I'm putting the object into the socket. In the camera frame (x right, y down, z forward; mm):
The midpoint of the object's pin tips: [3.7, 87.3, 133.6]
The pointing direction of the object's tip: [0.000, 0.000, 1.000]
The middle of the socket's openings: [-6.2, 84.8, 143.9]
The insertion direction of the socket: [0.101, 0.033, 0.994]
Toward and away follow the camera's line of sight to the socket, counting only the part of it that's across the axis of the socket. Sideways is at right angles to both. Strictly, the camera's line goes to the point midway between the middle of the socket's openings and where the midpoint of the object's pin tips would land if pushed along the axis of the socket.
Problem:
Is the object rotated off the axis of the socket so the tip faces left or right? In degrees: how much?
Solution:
Left, 6°
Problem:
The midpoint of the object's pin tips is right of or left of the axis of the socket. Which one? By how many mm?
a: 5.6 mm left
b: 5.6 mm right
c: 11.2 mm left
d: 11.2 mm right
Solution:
d
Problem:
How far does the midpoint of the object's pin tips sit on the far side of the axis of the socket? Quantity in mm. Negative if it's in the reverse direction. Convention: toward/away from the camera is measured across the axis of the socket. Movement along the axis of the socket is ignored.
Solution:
0.8
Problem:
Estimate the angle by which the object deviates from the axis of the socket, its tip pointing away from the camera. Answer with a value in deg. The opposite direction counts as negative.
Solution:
-1
